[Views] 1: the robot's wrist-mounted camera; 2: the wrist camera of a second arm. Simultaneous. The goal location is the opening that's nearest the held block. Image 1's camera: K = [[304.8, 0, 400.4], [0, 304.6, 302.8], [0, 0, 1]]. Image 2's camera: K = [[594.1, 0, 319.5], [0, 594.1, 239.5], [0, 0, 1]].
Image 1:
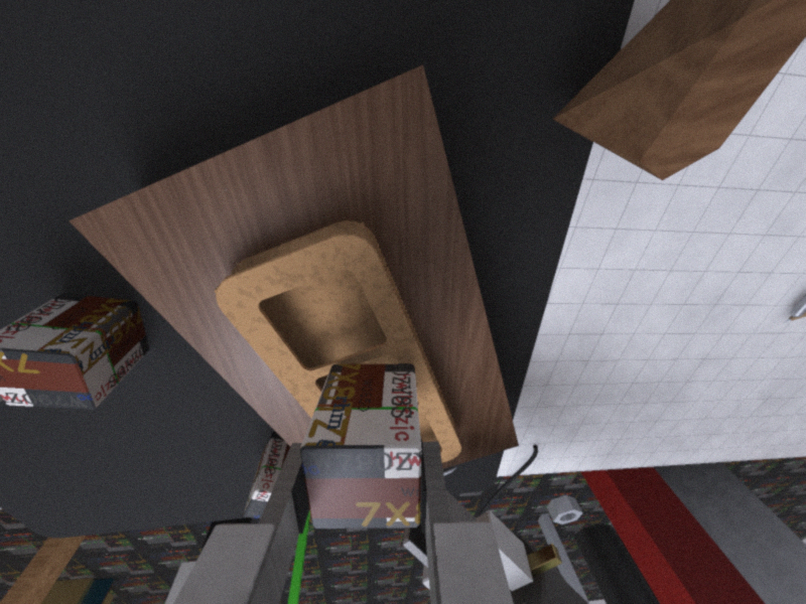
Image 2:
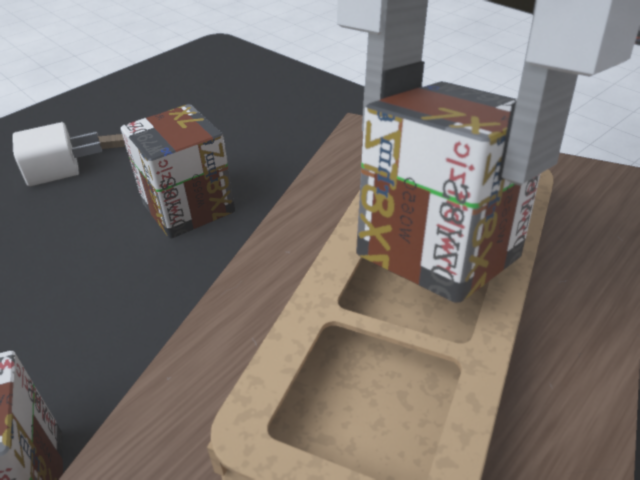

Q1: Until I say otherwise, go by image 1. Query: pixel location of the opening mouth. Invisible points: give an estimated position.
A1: (369, 393)

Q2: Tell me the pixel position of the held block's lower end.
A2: (374, 397)

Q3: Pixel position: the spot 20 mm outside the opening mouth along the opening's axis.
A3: (370, 426)

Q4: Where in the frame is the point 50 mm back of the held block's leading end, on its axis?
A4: (363, 489)

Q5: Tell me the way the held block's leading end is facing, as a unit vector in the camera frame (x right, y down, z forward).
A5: [0.00, -0.36, 0.93]

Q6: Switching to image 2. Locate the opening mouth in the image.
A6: (419, 279)

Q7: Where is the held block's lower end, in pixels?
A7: (438, 255)

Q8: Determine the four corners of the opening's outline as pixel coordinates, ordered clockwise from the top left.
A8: (378, 224), (498, 253), (469, 347), (333, 306)

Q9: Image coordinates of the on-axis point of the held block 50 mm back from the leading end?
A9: (460, 107)

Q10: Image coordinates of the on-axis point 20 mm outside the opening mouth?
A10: (423, 233)

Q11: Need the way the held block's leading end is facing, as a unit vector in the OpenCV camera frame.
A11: [-0.03, 0.87, 0.50]

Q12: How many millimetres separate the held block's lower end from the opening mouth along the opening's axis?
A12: 8.0 mm

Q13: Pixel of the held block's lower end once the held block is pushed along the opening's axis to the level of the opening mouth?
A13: (436, 273)

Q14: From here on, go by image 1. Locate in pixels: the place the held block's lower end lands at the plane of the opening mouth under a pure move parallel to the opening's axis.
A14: (374, 385)

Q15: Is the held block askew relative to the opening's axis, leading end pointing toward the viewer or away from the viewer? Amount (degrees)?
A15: away, 11 degrees

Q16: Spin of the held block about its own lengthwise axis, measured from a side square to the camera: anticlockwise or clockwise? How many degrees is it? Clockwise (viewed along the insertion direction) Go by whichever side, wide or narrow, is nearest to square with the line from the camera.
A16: anticlockwise, 8 degrees

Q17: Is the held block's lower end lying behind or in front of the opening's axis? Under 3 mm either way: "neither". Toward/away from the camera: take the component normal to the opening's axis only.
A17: in front

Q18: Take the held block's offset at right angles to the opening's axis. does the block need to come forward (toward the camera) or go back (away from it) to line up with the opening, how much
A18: back, 6.2 mm

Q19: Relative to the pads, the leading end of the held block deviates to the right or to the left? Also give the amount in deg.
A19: 0 degrees

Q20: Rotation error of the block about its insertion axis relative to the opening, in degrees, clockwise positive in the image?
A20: +20

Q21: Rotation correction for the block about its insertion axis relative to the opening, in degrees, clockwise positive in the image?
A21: -20

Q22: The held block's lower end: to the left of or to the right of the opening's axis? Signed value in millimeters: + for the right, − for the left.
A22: 2.5

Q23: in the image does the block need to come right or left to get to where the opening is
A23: left

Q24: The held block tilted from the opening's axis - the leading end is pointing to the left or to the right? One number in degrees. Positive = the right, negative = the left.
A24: 6

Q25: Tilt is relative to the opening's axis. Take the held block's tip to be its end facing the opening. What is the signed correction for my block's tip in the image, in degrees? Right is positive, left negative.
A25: -6°

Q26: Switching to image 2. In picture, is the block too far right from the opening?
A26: Yes

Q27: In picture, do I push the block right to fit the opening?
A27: No
